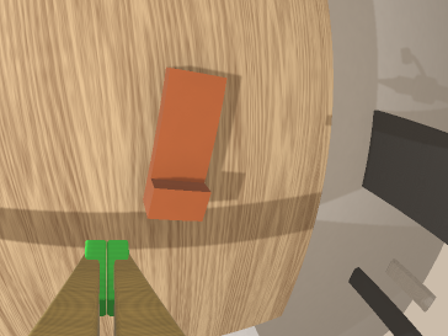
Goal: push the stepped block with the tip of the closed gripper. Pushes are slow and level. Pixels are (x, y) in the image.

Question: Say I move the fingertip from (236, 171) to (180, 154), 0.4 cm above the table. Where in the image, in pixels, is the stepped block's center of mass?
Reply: (182, 156)

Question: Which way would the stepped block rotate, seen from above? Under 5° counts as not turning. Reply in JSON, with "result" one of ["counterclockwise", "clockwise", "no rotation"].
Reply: {"result": "no rotation"}
